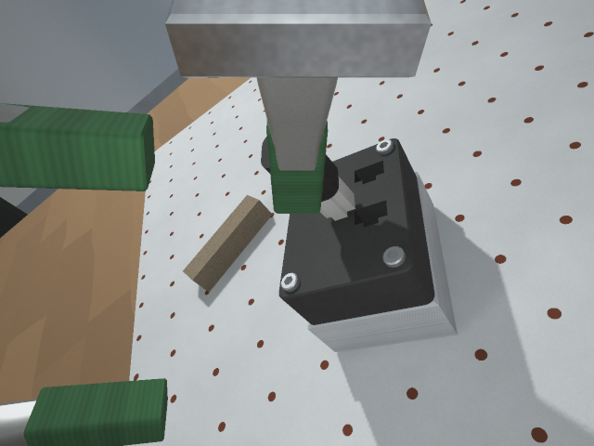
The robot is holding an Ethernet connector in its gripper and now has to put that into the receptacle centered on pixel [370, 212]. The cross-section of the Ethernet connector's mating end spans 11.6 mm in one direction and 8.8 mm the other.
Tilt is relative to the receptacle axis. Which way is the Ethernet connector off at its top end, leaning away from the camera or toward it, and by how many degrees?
Toward the camera, 8.7°
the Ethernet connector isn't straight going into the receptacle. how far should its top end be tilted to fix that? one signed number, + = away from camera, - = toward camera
+8.7°
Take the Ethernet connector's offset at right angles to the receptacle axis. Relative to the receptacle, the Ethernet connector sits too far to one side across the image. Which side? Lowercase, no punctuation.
left
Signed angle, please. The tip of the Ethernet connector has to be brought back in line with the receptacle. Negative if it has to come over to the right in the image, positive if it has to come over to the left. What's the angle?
5.2°
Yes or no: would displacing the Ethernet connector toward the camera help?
Yes
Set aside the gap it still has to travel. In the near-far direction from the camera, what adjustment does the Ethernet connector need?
Move it nearer the camera.
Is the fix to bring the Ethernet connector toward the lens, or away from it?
Toward the lens, 9.1 mm.
